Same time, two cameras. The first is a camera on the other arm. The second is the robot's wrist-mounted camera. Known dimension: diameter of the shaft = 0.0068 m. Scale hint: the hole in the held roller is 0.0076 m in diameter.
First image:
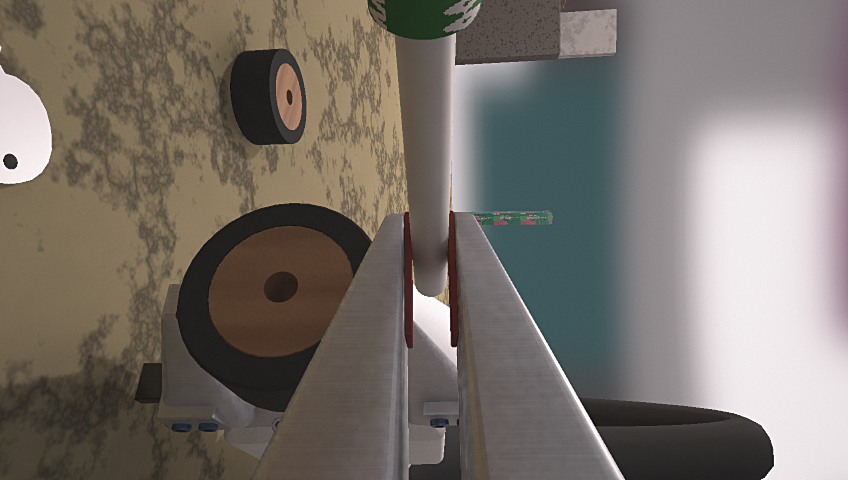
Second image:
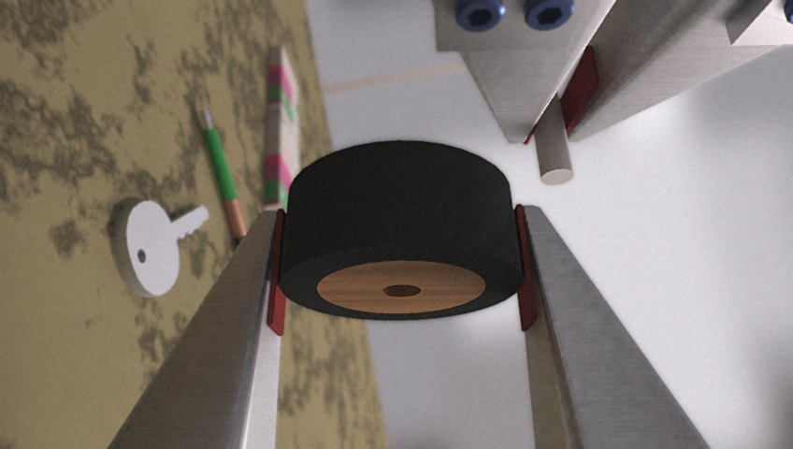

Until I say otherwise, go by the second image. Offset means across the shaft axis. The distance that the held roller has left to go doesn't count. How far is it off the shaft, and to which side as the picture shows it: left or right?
32.7 mm to the left
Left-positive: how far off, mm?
32.7 mm
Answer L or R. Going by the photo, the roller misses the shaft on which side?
L
